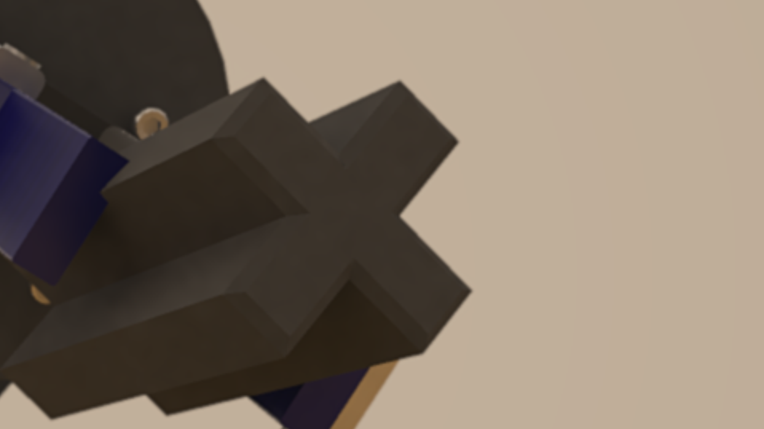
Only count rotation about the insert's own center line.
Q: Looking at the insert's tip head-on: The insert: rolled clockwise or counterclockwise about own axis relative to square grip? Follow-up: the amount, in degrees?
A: Clockwise, 16 degrees
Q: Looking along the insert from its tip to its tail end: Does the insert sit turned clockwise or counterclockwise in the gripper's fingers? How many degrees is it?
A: Clockwise, 16 degrees
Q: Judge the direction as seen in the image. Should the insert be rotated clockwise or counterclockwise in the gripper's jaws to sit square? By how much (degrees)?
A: Counterclockwise, 16 degrees
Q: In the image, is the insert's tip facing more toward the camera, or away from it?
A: Toward
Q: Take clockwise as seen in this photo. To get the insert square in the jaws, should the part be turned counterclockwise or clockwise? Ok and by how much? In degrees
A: Counterclockwise, 16 degrees
